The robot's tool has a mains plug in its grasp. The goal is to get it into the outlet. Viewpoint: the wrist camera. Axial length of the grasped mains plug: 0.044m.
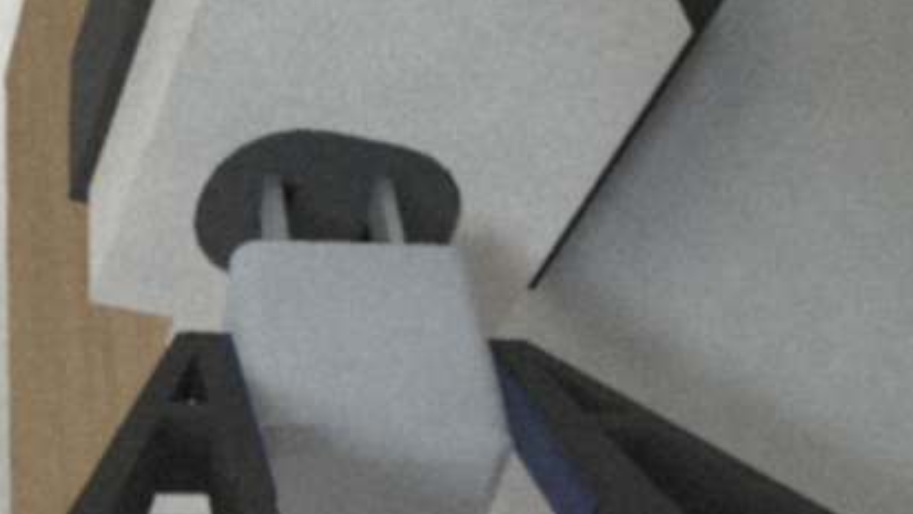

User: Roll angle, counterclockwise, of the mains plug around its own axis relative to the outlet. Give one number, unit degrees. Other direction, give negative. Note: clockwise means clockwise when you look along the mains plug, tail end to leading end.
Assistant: 12
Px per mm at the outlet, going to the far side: 6.2
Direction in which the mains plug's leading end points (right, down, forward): [0.01, -0.71, 0.70]
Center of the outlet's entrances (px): [326, 218]
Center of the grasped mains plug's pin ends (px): [324, 193]
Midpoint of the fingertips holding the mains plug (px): [349, 354]
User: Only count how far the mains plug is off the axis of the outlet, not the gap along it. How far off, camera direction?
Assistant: 4.1 mm too close to the camera.
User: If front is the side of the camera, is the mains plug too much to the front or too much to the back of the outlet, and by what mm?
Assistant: Too much to the front, 4.1 mm.
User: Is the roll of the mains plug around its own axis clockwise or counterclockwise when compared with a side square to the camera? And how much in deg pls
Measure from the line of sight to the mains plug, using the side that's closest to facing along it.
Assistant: Clockwise, 15°
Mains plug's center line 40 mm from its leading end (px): [368, 462]
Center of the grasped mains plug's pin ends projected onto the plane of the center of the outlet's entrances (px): [323, 193]
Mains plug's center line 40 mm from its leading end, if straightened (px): [368, 462]
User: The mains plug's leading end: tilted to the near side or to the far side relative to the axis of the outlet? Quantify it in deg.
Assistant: 0°
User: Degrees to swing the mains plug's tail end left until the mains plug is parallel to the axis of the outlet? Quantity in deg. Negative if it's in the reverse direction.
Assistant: 0
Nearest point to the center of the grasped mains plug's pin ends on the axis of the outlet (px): [327, 219]
